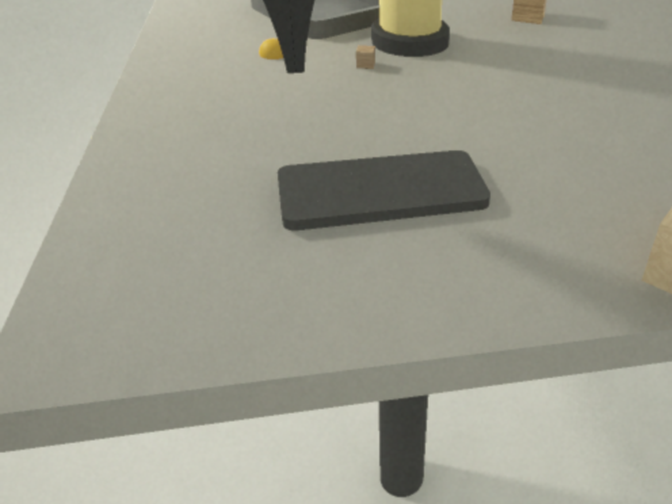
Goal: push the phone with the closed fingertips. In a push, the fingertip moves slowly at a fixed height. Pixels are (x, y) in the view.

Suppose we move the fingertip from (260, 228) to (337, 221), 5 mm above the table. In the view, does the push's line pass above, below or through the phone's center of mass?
Below it

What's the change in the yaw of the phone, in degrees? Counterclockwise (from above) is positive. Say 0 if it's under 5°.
12
